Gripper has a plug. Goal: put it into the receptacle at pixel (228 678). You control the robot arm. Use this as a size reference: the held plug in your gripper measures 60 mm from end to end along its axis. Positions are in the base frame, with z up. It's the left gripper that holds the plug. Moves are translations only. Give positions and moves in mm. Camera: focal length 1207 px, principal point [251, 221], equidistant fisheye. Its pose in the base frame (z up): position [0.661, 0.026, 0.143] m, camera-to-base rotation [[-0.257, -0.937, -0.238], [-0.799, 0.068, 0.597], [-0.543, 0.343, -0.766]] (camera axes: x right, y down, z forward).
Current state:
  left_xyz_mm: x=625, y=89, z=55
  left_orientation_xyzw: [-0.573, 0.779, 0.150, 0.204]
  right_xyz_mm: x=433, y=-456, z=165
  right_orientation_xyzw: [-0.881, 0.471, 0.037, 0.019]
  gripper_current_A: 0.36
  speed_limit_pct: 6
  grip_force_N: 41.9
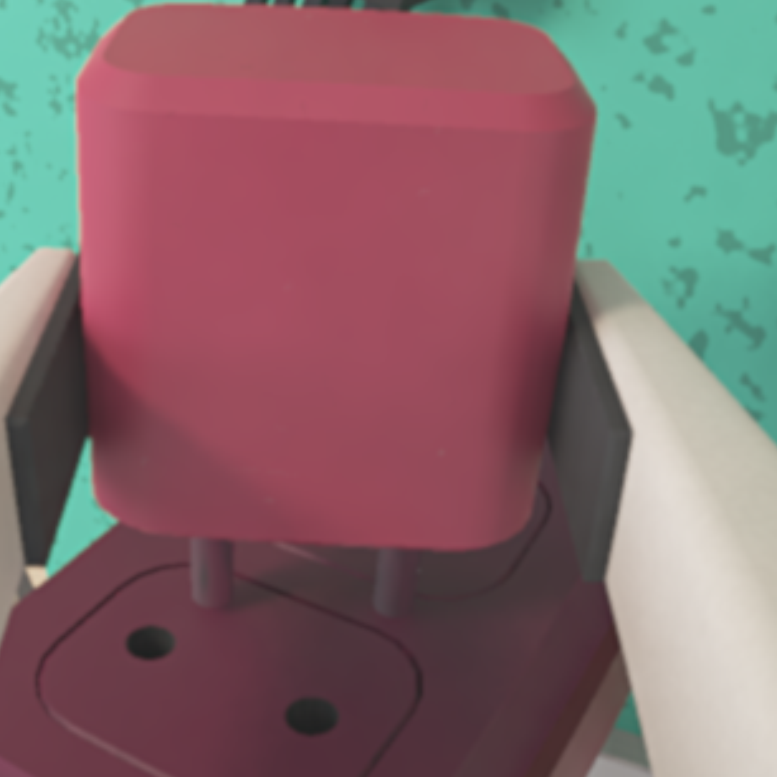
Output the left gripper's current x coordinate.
625
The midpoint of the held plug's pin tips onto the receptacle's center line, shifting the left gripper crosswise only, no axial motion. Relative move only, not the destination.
x=0, y=1, z=13
